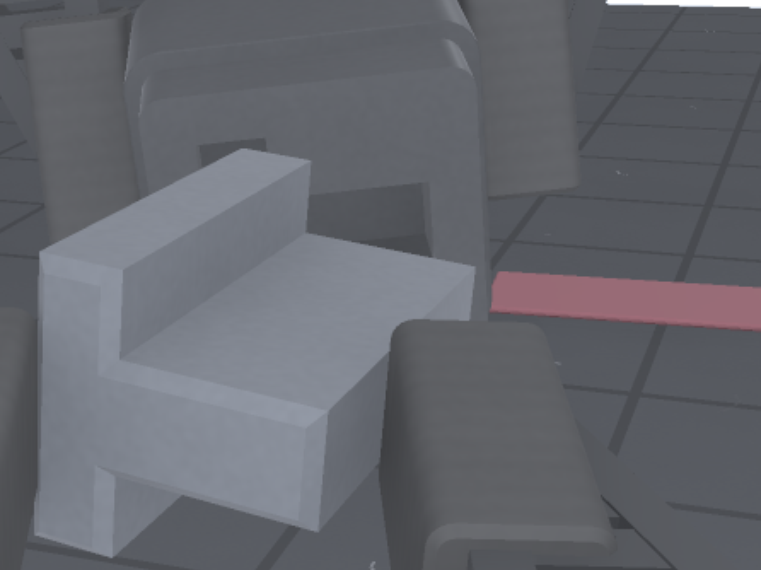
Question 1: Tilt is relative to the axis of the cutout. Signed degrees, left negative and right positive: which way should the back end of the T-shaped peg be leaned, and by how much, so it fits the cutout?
+24°

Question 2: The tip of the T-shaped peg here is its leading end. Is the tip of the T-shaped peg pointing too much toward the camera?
No

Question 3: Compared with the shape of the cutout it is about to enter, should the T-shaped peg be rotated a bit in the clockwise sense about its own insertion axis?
No

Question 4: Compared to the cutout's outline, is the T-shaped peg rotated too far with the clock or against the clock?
with

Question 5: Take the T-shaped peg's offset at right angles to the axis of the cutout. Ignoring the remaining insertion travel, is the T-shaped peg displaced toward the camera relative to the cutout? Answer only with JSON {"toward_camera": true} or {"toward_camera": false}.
{"toward_camera": true}

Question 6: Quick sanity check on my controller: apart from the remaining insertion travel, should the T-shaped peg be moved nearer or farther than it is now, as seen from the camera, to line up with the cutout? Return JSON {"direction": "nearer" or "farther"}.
{"direction": "farther"}

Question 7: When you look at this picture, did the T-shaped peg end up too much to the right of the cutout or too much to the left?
right
